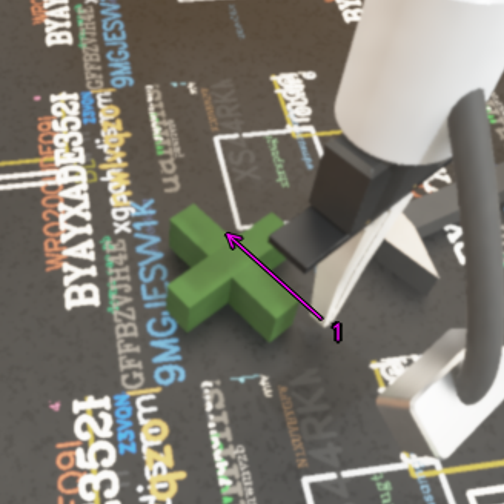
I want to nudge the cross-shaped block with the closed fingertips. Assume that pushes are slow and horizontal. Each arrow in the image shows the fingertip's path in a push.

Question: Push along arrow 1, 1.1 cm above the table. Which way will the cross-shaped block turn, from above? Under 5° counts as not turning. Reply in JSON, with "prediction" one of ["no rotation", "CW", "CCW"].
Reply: {"prediction": "CCW"}
